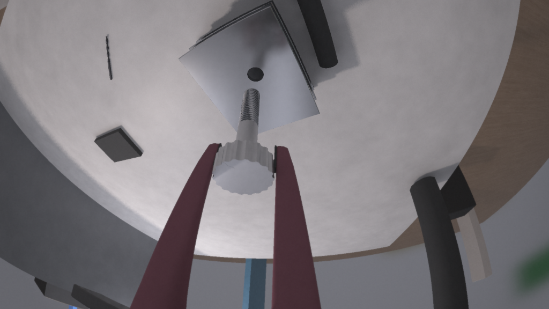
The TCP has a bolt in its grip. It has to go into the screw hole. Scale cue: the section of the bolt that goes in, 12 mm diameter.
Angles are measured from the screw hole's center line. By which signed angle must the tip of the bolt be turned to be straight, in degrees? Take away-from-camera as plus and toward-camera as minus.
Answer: -2°

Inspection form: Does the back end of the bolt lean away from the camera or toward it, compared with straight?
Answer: The back end leans 2° toward the camera.

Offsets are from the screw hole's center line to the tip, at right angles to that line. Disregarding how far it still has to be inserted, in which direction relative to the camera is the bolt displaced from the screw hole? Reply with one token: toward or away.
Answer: away

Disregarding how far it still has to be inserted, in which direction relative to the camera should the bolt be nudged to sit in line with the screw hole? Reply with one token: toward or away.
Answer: toward

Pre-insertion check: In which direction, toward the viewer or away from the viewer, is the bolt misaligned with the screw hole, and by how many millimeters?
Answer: Away from the viewer, 4 mm

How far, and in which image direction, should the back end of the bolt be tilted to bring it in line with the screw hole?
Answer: 3° to the left

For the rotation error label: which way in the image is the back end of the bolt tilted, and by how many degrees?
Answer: Right, 3°

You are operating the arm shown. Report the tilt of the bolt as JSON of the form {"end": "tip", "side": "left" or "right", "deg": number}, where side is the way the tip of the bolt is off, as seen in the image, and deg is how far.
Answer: {"end": "tip", "side": "left", "deg": 3}
